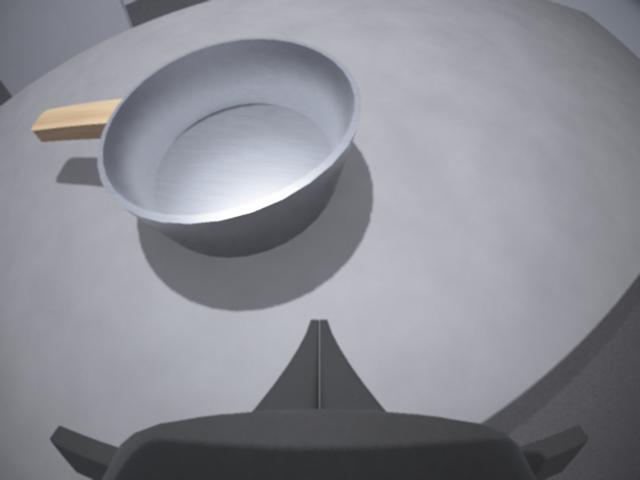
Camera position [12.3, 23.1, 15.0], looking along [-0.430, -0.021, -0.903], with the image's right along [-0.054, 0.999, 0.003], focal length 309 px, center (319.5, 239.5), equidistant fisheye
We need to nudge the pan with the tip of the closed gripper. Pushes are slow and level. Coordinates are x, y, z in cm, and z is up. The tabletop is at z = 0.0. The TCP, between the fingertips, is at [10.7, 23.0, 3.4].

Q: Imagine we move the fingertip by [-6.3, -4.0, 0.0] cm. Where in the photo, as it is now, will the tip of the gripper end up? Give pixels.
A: [240, 190]

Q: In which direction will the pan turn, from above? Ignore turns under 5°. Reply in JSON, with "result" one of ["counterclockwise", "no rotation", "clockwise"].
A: {"result": "no rotation"}

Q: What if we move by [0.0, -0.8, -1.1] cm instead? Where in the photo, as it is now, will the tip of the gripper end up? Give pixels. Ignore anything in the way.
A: [300, 337]

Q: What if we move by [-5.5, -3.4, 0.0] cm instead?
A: [250, 204]
